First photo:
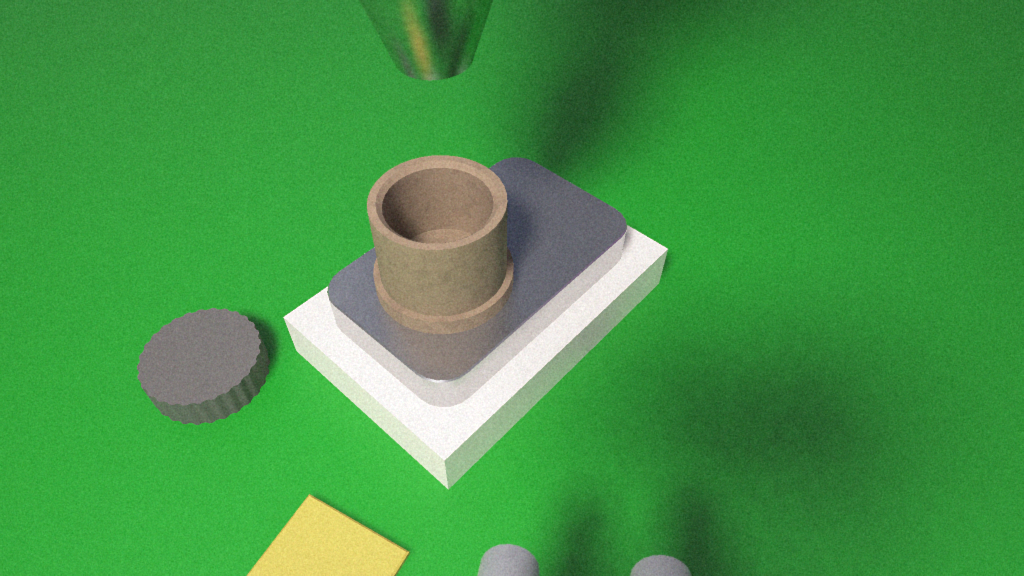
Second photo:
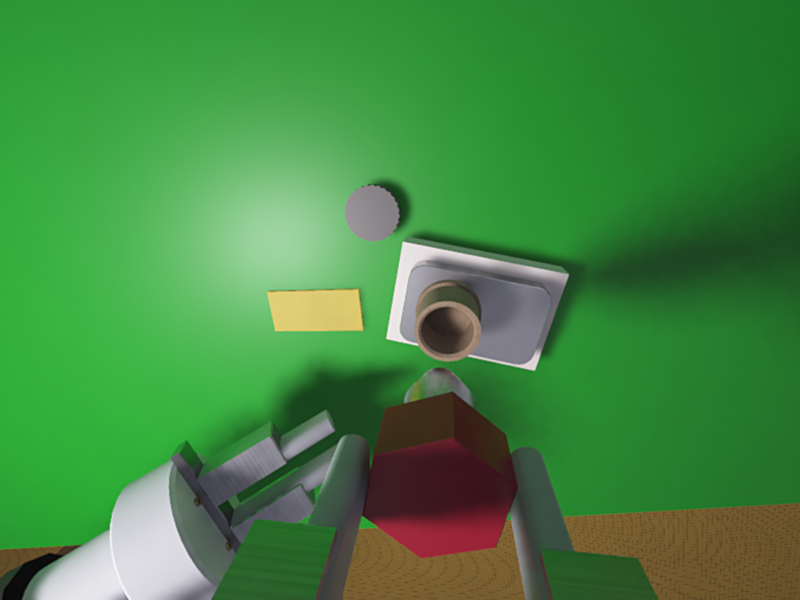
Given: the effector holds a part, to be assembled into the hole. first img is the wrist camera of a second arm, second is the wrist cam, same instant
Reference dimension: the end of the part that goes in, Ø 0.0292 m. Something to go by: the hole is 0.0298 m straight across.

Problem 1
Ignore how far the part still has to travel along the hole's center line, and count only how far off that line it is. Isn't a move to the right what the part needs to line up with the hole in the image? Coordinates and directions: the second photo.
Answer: Yes
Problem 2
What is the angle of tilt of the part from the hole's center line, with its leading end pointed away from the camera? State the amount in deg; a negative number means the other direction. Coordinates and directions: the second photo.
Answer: 2
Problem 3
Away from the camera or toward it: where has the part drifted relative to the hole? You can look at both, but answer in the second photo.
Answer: Away from it
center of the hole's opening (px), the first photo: (437, 199)
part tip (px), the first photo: (433, 59)
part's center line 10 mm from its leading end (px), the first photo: (429, 14)
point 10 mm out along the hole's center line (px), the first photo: (434, 170)
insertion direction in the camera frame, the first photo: [-0.01, 0.65, 0.76]
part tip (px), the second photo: (439, 383)
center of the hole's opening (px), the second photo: (447, 332)
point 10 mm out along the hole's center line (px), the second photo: (446, 340)
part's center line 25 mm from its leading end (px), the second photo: (438, 418)
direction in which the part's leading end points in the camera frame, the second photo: [0.12, -0.33, 0.94]
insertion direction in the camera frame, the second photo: [0.14, -0.36, 0.92]
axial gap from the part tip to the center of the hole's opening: 44.2 mm
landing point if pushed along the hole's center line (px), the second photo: (442, 339)
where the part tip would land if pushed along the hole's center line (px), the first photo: (446, 211)
